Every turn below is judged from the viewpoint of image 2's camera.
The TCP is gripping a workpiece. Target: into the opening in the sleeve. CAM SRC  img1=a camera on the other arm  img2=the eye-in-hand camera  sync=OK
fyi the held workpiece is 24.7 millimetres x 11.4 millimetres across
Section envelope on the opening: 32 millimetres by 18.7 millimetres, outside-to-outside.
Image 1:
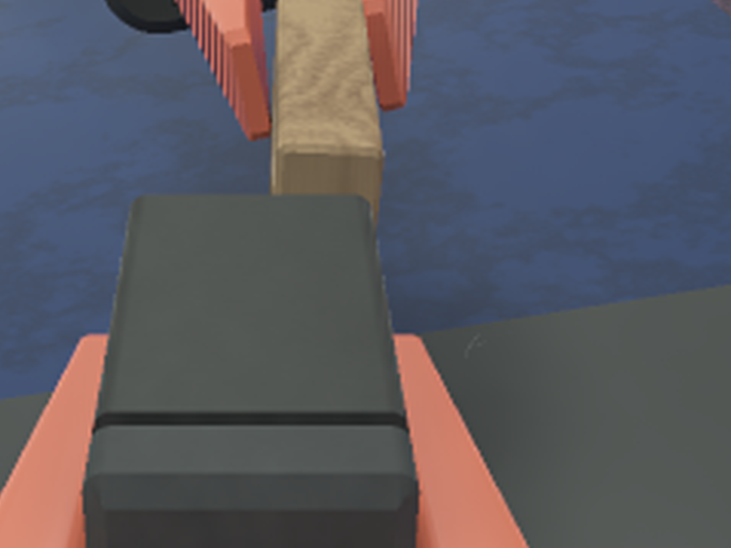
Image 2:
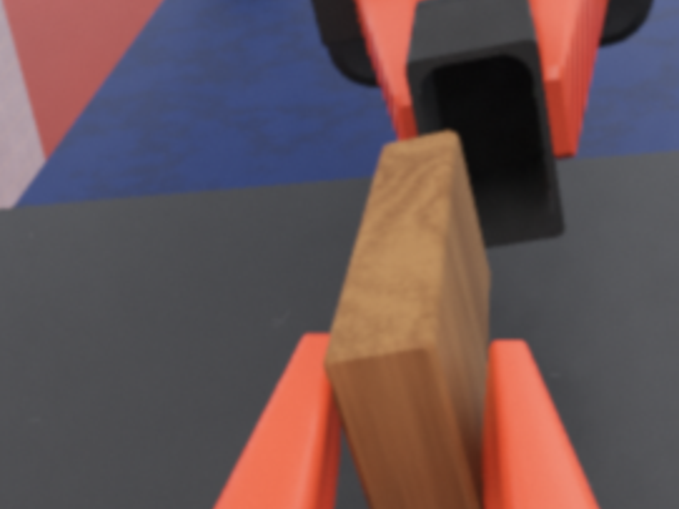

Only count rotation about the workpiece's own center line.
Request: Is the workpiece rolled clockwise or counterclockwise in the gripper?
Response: counterclockwise
